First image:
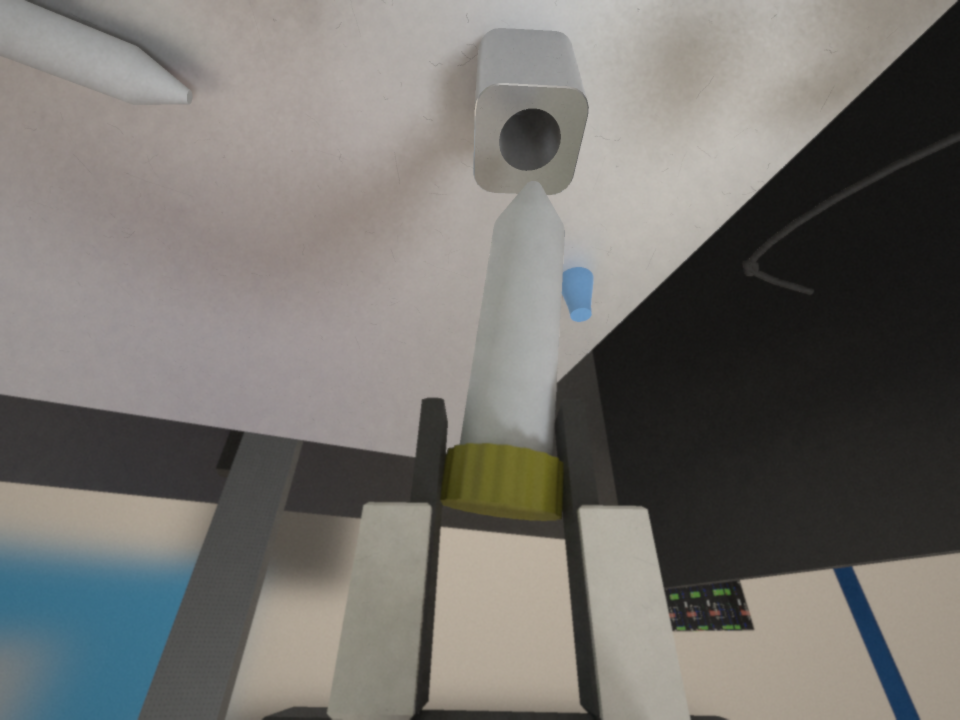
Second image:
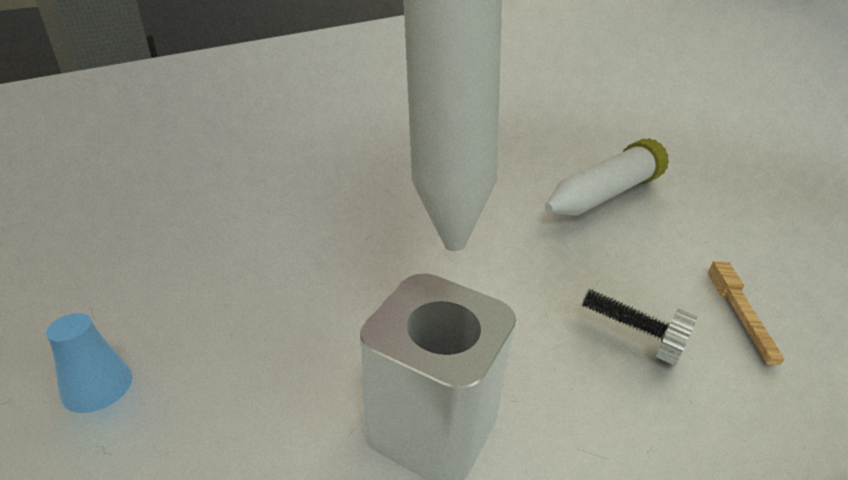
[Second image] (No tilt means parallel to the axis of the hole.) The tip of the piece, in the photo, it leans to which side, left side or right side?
right
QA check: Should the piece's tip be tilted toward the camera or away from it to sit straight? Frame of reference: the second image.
The tip should be tilted 9° away from the camera.
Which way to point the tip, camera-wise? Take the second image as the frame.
Away from the camera.
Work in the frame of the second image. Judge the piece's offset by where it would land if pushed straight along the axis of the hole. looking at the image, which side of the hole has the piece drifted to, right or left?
right
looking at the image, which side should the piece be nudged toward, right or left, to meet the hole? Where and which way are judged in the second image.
left
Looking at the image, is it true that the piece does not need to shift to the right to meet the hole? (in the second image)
Yes
